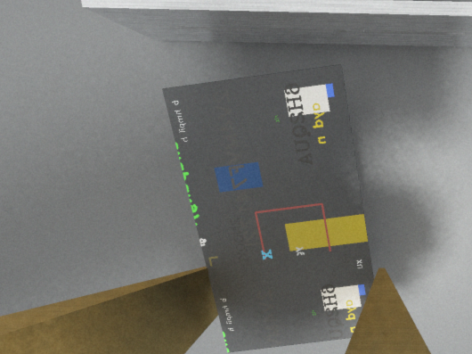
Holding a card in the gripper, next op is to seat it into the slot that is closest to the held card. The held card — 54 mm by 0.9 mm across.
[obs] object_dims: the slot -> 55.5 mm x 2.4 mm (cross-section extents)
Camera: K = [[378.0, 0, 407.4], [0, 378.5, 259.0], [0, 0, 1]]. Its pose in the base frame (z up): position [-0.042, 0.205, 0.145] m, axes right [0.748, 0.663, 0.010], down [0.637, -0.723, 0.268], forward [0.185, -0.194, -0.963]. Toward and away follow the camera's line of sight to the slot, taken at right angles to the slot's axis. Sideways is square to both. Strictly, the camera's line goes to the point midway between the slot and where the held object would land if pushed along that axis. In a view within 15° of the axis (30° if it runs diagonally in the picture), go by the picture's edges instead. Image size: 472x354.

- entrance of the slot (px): (254, 29)
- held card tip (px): (251, 76)
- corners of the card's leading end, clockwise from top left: (166, 87), (336, 64), (337, 65), (168, 88)
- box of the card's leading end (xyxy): [166, 64, 337, 88]
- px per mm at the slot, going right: 3.6
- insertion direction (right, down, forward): [0.02, -0.96, -0.27]
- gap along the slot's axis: 14 mm
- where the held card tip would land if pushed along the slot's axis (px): (247, 23)
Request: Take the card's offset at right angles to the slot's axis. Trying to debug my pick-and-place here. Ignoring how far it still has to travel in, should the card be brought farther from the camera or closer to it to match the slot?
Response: Farther
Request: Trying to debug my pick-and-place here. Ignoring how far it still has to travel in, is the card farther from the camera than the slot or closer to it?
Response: Closer
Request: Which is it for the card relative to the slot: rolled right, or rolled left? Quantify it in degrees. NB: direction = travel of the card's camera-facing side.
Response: 0°
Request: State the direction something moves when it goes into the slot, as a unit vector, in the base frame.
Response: [-0.65, 0.76, 0.00]
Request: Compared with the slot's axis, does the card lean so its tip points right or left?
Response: left
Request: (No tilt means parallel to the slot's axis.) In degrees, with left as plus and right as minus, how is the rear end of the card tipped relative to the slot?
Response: -7°
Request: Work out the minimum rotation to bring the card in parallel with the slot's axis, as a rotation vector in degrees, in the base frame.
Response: [2, 2, -8]
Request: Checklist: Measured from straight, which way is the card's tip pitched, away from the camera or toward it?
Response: The tip is pitched 6° away from the camera.
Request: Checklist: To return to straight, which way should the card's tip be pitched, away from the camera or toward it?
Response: The tip should be pitched 6° toward the camera.
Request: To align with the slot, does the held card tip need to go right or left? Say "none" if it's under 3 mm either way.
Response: none
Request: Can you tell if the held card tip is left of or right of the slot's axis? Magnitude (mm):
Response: left, 2 mm
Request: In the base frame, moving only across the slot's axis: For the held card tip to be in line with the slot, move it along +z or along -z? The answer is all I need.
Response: -z
